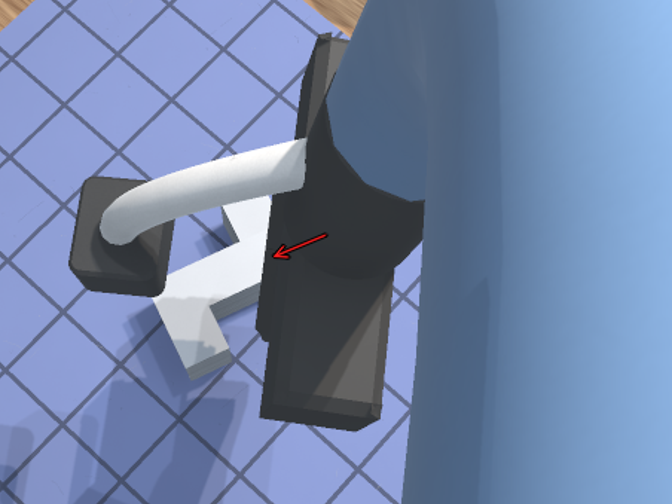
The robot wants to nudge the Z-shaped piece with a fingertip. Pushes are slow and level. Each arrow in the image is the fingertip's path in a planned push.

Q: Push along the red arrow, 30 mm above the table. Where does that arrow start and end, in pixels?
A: From (325, 235) to (274, 256)

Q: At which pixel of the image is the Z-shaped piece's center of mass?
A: (226, 282)

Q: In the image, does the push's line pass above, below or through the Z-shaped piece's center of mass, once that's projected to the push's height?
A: Through it

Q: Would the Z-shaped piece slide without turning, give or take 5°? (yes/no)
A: yes
